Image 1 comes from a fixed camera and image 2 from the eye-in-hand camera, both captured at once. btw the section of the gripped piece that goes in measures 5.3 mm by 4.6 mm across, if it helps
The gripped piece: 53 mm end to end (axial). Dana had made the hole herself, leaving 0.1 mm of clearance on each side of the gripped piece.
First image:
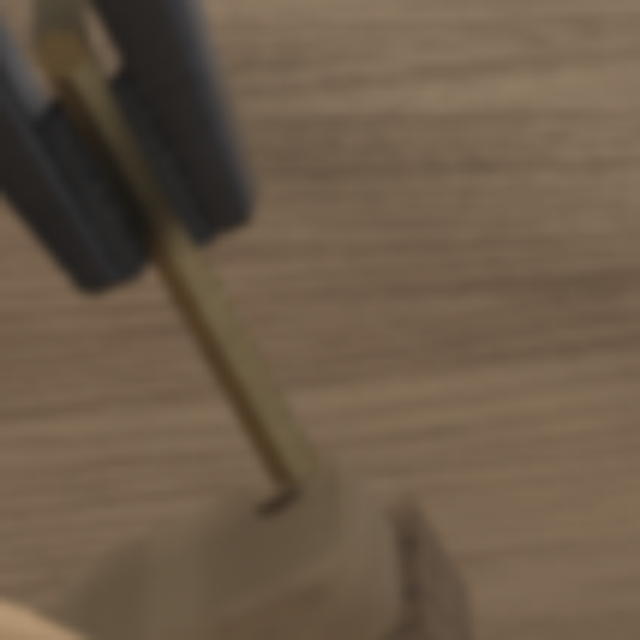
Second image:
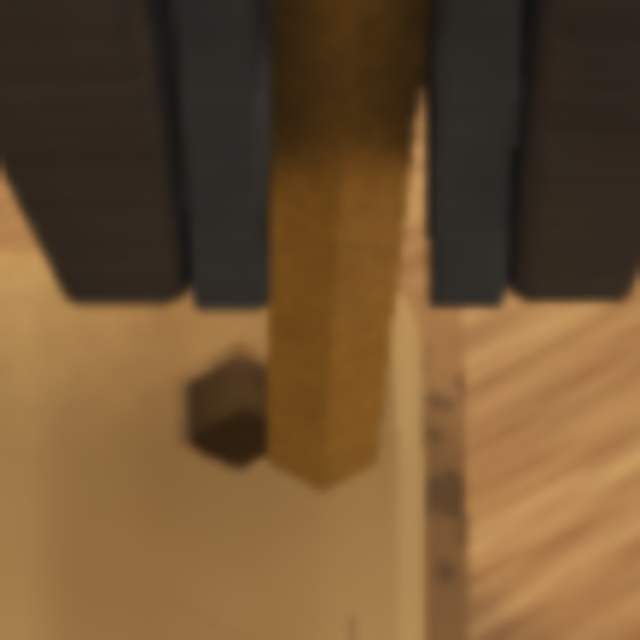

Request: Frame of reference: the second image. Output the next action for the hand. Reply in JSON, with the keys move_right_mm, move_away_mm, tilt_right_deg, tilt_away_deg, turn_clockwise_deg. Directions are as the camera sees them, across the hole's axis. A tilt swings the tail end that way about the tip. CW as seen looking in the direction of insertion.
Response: {"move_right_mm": -3.4, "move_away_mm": 2.7, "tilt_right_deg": -2, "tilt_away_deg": 2, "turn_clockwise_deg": 0}
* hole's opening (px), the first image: (276, 501)
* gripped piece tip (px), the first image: (296, 473)
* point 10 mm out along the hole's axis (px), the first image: (228, 419)
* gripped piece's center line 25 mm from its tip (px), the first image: (181, 263)
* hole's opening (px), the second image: (240, 408)
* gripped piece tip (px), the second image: (322, 436)
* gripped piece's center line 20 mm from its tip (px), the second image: (334, 235)
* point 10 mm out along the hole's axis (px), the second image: (230, 310)
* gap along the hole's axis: 2.8 mm
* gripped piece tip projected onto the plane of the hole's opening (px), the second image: (323, 461)
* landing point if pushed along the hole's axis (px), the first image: (310, 496)
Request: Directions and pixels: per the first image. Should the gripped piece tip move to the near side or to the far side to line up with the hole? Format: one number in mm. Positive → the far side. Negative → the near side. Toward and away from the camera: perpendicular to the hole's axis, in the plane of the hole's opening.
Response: 3.1
